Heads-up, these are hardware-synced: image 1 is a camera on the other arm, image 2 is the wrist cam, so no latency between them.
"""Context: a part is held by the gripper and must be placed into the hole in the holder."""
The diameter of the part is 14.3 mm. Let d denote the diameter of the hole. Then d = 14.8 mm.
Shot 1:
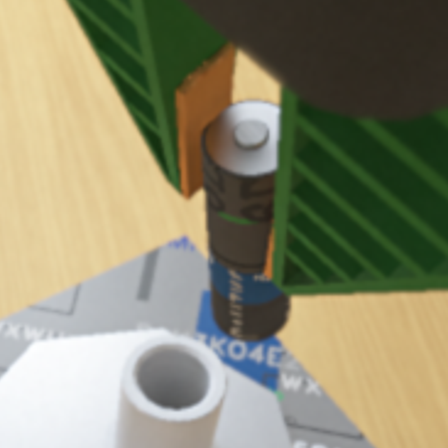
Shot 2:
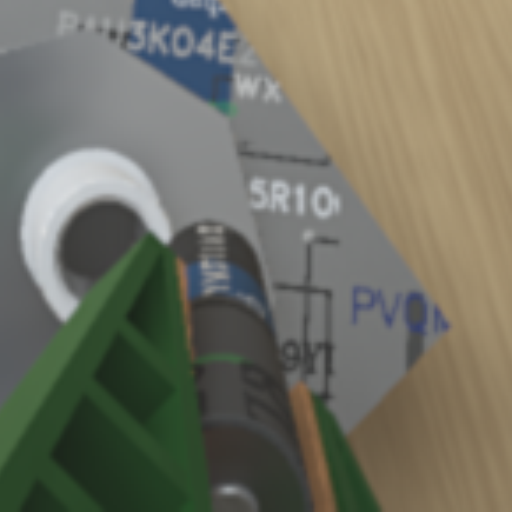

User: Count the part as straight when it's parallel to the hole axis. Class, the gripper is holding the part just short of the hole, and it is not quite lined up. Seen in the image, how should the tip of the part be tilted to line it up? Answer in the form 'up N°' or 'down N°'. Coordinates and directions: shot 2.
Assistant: down 10°
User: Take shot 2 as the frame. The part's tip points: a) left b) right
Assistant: b
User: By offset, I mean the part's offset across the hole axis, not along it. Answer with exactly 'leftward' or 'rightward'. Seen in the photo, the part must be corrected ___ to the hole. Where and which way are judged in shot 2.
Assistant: leftward
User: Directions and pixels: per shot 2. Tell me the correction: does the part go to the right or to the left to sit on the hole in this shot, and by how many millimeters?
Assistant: To the left, 11.5 millimeters
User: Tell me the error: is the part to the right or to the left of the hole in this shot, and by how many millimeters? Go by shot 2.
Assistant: To the right, 11.5 millimeters
